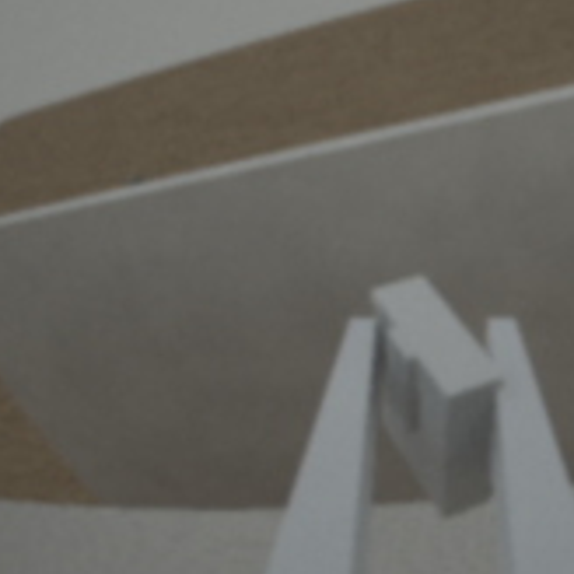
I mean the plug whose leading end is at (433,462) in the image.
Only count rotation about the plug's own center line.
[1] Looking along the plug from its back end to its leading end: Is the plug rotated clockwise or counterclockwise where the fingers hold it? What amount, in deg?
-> 26 degrees counterclockwise
